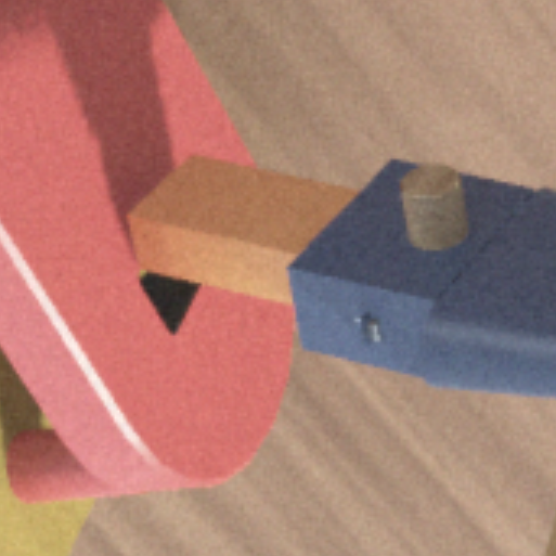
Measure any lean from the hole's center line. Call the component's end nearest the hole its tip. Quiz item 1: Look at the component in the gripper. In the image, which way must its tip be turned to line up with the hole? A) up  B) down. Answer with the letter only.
B
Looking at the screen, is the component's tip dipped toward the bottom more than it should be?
No
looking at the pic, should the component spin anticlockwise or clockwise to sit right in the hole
anticlockwise
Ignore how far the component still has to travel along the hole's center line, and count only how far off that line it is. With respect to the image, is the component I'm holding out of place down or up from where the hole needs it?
up
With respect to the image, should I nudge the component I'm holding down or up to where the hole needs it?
down
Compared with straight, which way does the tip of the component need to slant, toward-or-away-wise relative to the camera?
Toward the camera
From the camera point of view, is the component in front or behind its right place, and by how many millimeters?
In front, 2.9 mm
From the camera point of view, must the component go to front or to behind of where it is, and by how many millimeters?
To behind, 2.9 mm
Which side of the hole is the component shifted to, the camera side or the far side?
The camera side, 2.9 mm.
